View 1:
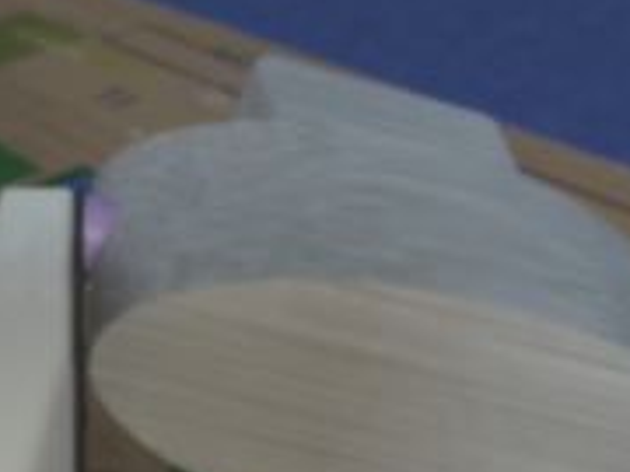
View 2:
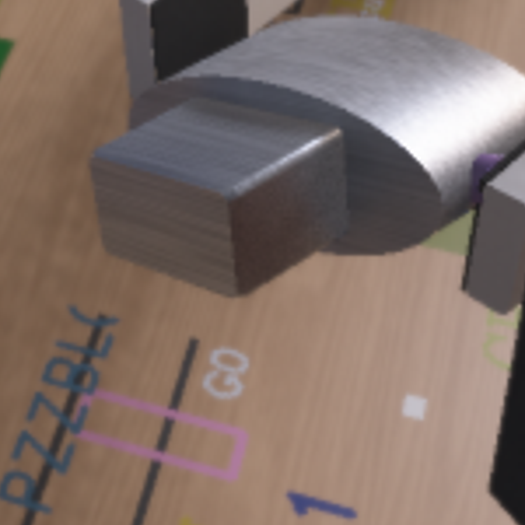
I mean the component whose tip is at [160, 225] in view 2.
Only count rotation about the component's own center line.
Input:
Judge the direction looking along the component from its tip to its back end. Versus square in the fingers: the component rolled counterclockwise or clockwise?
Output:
Counterclockwise
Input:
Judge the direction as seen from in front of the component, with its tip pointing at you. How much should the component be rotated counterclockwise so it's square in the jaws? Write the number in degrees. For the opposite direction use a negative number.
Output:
-17
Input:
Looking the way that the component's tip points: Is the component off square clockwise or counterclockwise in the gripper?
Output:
Clockwise
